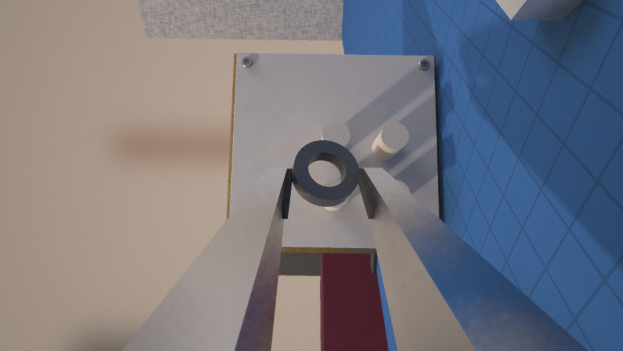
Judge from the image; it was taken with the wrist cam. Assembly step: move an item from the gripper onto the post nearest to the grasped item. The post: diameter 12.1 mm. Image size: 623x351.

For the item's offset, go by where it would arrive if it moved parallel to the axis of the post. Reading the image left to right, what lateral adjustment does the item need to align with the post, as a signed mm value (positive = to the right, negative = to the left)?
+6.2 mm
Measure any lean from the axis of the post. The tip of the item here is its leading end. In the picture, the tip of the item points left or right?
left
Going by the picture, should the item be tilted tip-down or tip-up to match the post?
tip-up
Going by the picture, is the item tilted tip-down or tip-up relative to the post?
tip-down
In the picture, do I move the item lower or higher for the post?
Move it lower in the picture.
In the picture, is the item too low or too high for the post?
It's too high in the picture.
